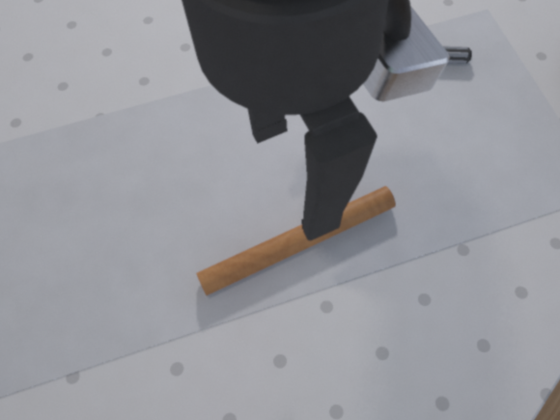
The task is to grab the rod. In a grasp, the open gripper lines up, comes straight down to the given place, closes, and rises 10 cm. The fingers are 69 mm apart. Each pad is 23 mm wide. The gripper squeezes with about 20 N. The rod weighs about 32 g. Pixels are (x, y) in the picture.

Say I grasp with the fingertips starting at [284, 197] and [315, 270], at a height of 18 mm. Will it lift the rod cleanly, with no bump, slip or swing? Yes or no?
No
